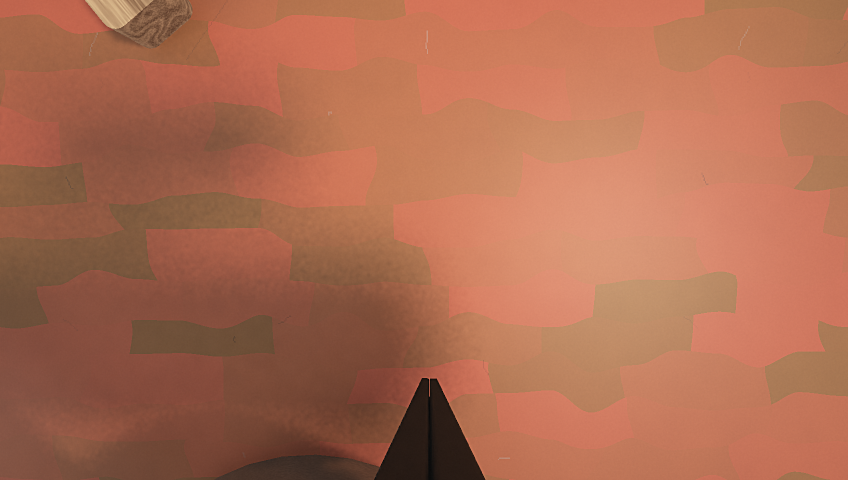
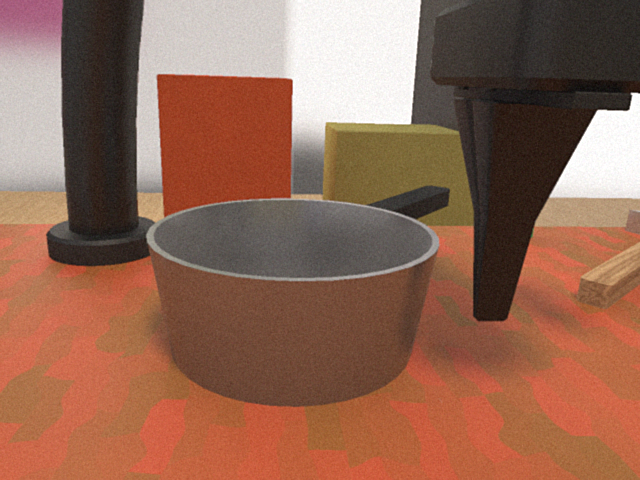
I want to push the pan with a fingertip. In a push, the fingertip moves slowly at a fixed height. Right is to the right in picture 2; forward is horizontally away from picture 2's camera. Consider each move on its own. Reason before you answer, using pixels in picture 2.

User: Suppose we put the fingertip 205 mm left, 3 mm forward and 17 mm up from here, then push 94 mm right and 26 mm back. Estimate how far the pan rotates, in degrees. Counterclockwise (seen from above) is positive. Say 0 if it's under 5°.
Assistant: Center of mass: [300, 295]
Path: [94, 275] to [272, 301]
Looking along the push, its line passes 61 mm right of the center of mass.
Pushing on the right turns it counterclockwise.
Answer: 34

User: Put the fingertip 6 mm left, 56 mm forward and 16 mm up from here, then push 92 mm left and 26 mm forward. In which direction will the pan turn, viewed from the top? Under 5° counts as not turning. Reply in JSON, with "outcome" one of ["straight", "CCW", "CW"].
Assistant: Center of mass: [300, 295]
Path: [455, 256] to [306, 239]
Looking along the push, its line passes 44 mm right of the center of mass.
Pushing on the right turns it counterclockwise.
Answer: {"outcome": "CCW"}

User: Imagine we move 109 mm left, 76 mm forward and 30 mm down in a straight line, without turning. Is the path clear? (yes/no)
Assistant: Path of the gripper's tip: [489, 320] to [287, 306]
Height above the table: 30 mm to 0 mm
After 19 mm, a finger hits the pan at [437, 241].
Answer: no

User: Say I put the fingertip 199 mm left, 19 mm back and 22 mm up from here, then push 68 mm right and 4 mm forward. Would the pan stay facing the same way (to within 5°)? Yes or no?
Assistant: Center of mass: [300, 295]
Path: [89, 281] to [234, 283]
Looking along the push, its line passes 50 mm right of the center of mass.
Pushing on the right turns it counterclockwise.
Answer: No

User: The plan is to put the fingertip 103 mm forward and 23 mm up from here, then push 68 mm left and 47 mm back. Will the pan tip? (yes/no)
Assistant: Center of mass: [300, 295]
Path: [448, 225] to [355, 242]
The push is 53 mm up, and the edge of the base is 75 mm past the center of mass.
Tipping takes table friction over about 1.4, and most tables have less.
Answer: no

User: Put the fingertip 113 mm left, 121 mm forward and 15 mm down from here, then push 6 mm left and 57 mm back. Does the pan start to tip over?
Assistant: Center of mass: [300, 295]
Path: [286, 263] to [272, 292]
The push is 15 mm up, and the edge of the base is 74 mm past the center of mass.
Tipping takes table friction over about 4.9, and most tables have less.
Answer: No
